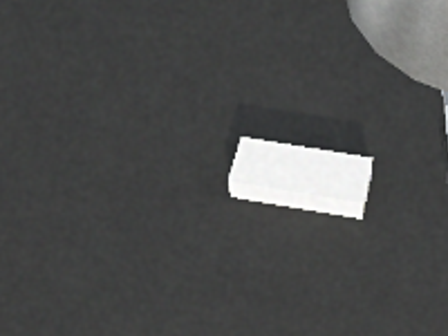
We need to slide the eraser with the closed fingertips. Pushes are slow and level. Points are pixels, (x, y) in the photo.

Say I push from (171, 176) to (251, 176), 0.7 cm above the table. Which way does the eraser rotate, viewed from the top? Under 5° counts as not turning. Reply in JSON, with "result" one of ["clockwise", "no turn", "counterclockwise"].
{"result": "no turn"}
